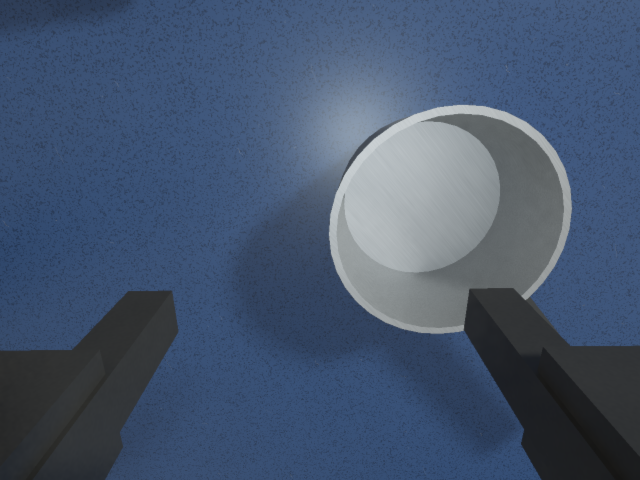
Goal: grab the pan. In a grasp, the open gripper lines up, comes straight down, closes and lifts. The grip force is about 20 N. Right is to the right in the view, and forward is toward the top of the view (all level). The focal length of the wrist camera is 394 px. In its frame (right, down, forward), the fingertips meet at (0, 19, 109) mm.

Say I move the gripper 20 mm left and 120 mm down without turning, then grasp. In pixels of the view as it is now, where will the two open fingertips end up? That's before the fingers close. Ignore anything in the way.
(213, 198) and (356, 197)

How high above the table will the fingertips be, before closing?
16 mm

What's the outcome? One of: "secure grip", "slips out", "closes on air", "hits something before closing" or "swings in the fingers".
secure grip

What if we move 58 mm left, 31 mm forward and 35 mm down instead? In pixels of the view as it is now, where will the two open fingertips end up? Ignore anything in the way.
(26, 175) and (267, 173)

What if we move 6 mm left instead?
(156, 309) and (444, 306)

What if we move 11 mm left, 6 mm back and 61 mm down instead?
(201, 247) and (388, 246)

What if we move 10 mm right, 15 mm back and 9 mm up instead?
(208, 373) and (504, 371)
